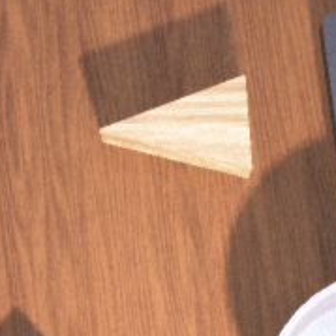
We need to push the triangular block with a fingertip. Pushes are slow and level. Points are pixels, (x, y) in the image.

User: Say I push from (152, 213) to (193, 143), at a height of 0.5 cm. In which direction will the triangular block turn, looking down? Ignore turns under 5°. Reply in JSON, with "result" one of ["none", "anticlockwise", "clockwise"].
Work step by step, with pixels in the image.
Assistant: In the image, it goes mostly up.
The center of mass is at (198, 130). Projected to the push's height, it's at (197, 134).
The push's line passes through the center of mass.
Pushing up, through the center of mass, slides it with almost no turn.
Answer: {"result": "none"}
